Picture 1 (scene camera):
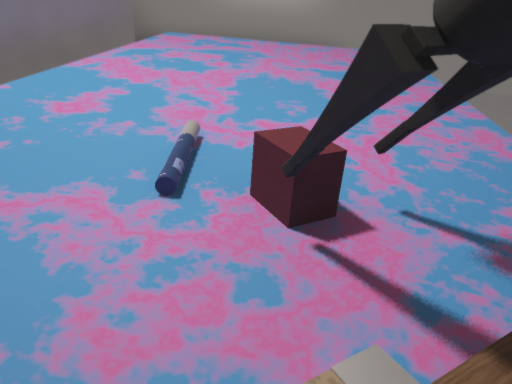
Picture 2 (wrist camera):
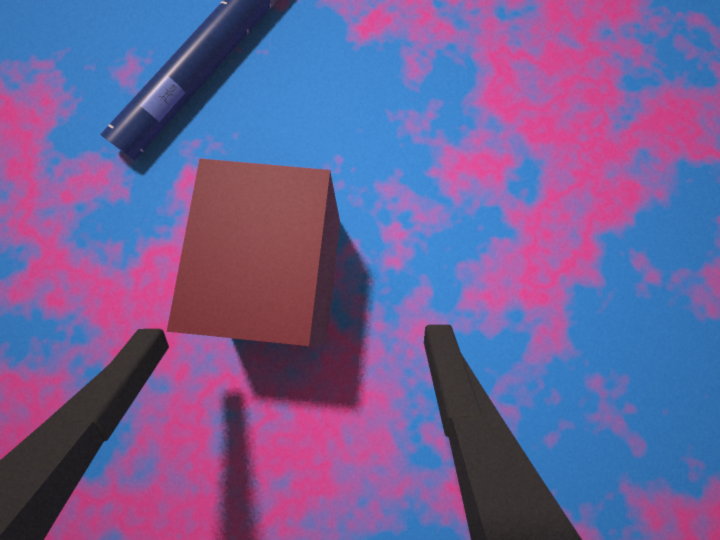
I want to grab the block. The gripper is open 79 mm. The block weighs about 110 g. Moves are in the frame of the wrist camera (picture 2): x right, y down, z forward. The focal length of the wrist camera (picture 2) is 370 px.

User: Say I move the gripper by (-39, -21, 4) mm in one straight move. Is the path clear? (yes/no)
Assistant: no
